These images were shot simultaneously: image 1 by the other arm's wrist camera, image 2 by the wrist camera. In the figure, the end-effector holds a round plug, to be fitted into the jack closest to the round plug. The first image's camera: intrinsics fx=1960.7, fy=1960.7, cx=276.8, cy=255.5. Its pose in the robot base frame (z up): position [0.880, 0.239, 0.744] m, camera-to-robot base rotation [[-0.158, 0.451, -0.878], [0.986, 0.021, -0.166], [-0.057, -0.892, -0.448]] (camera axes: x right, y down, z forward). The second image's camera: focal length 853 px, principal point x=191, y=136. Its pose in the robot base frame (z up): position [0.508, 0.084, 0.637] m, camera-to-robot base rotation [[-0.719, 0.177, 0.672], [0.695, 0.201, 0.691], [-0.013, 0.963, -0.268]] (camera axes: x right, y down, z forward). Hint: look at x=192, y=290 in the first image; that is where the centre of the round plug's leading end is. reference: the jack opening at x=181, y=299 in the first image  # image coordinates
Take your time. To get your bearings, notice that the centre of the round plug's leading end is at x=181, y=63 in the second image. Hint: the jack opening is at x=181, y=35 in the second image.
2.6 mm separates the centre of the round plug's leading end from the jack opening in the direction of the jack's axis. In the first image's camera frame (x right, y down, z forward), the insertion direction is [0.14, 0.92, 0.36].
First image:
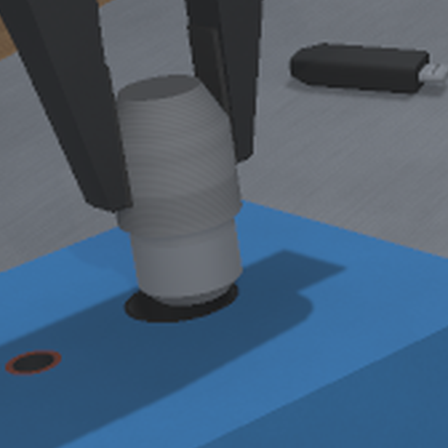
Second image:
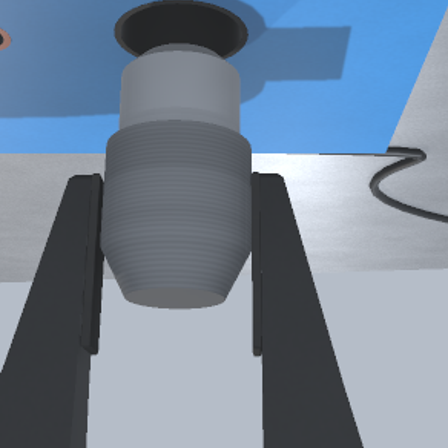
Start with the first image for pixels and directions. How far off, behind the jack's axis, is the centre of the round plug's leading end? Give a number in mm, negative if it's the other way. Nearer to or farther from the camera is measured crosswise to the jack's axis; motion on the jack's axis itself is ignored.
-3.5

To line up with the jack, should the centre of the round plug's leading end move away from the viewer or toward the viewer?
Away

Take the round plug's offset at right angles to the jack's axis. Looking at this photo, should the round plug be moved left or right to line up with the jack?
It should be moved left.

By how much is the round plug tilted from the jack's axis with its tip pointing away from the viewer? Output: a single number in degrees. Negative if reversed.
0

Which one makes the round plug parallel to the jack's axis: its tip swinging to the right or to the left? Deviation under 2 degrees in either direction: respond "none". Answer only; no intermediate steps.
none
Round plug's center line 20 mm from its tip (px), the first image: x=174, y=179
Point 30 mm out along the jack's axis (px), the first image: x=153, y=132
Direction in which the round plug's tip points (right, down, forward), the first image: [0.14, 0.92, 0.36]
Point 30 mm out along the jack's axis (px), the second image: x=175, y=230
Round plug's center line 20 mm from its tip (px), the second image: x=177, y=188
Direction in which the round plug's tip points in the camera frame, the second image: [0.02, -0.92, 0.39]
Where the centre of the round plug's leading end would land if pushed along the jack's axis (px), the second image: x=181, y=48
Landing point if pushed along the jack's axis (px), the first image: x=194, y=304

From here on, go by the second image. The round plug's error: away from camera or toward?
Away from the camera.
